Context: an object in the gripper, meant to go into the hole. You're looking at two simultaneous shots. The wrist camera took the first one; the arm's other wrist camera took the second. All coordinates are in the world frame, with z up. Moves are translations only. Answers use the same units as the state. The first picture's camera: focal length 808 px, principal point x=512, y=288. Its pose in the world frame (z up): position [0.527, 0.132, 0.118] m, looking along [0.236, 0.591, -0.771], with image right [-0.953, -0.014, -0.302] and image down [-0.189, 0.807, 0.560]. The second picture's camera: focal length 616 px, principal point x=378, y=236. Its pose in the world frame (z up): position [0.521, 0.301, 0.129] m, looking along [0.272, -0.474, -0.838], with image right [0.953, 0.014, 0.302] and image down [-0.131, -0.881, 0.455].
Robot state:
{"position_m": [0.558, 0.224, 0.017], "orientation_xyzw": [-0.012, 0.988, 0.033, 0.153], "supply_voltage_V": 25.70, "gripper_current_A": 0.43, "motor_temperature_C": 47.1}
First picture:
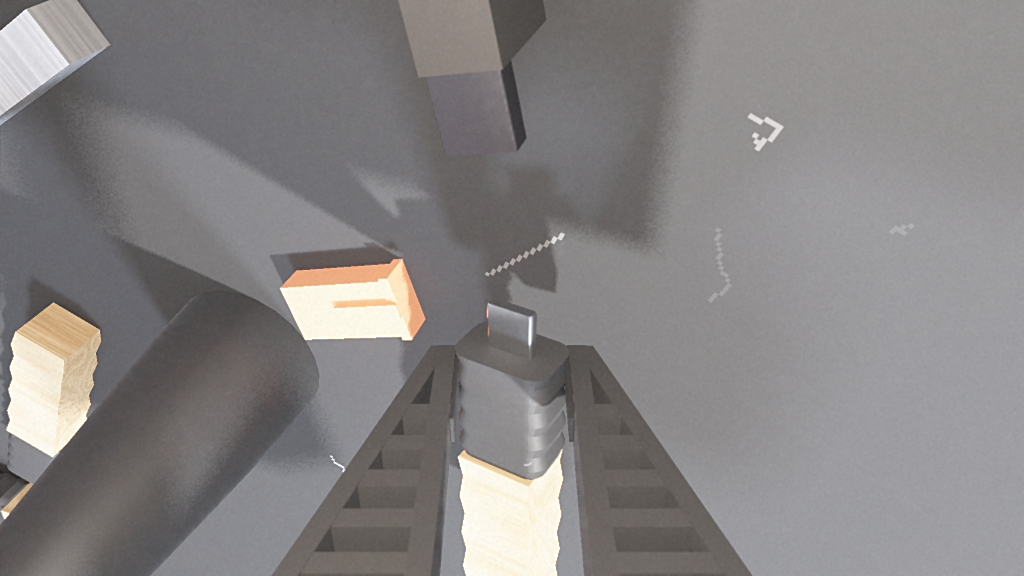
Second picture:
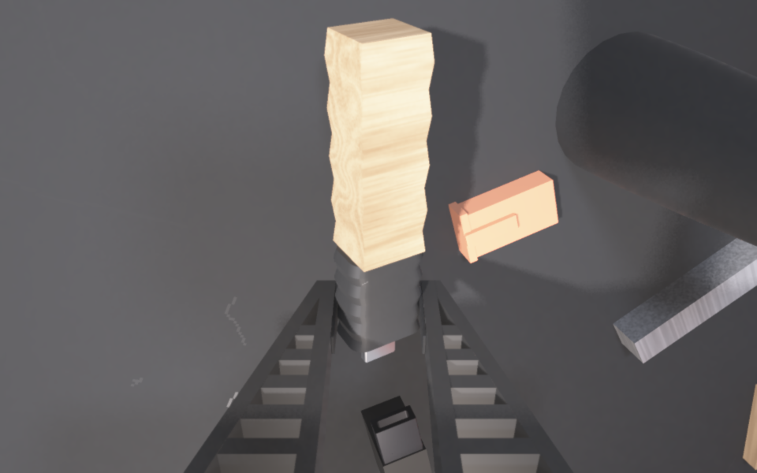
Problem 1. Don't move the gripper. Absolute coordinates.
[0.558, 0.224, 0.017]

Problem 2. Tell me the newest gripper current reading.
0.43 A
